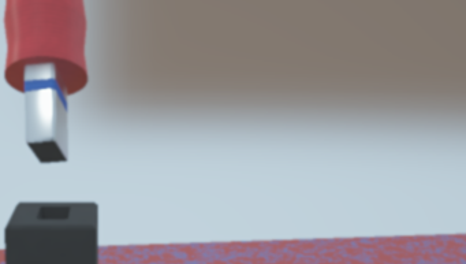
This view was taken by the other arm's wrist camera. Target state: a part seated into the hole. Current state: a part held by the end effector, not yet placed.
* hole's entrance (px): (53,212)
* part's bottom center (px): (47,152)
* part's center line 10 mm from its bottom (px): (46,59)
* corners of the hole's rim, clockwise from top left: (40,206), (70,206), (68,219), (35,219)
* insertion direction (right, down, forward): [0.00, 0.95, 0.32]
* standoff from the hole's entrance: 7.4 mm
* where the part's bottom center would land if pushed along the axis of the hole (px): (49,224)
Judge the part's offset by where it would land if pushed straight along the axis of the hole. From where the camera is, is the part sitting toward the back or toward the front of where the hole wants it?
front
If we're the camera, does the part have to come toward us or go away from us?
away from us
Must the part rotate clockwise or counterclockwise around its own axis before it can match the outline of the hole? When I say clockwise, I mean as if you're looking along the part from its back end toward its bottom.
counterclockwise
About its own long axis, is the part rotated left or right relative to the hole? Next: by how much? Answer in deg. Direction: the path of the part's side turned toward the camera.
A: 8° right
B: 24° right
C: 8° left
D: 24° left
C
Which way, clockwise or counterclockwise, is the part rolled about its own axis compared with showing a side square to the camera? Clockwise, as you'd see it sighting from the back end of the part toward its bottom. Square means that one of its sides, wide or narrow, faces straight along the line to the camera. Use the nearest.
clockwise
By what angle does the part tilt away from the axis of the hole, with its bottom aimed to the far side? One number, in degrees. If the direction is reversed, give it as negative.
-28
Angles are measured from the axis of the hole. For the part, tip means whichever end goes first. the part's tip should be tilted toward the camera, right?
no
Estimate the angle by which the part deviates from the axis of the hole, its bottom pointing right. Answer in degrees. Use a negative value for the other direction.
0
